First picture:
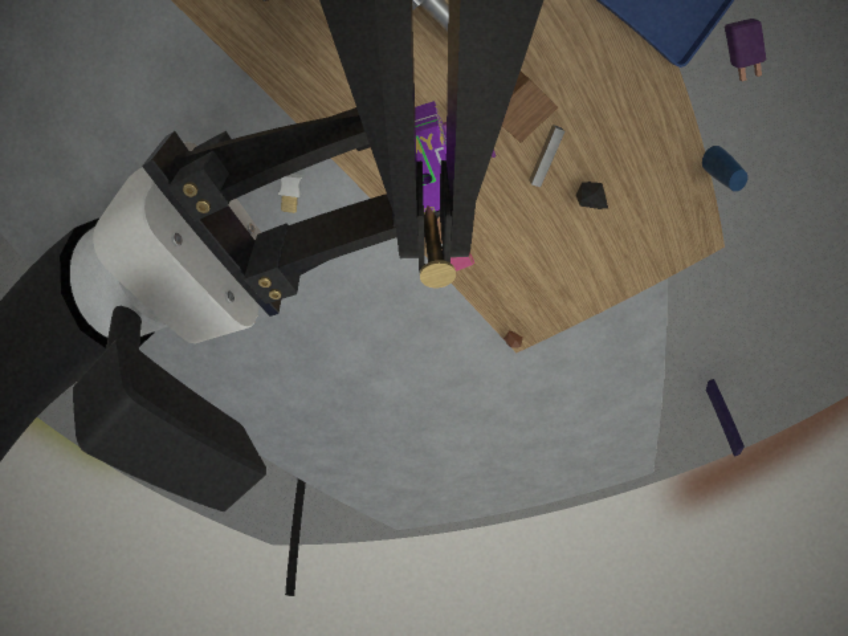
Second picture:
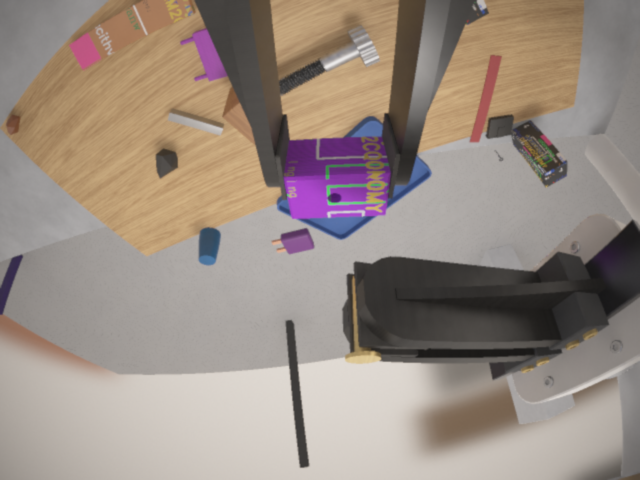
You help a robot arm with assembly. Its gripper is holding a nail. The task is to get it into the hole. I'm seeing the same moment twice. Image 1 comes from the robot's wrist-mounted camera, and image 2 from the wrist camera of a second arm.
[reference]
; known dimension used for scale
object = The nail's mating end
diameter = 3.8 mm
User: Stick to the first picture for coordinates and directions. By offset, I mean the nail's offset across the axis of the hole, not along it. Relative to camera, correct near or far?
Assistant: Far

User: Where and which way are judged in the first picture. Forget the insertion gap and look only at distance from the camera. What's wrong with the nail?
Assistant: Too close to the camera.

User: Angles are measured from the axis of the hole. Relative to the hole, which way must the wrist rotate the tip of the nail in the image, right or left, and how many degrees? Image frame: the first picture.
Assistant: Right, 2 degrees

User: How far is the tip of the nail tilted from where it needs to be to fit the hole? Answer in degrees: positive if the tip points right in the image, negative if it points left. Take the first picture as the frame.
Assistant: -2°
